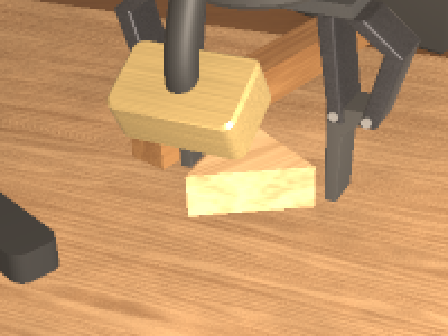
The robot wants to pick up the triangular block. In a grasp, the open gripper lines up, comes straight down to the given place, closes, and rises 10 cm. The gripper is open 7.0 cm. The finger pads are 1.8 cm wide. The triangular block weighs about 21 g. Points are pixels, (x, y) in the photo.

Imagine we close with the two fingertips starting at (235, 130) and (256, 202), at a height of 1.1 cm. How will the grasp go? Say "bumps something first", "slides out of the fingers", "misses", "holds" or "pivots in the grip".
holds
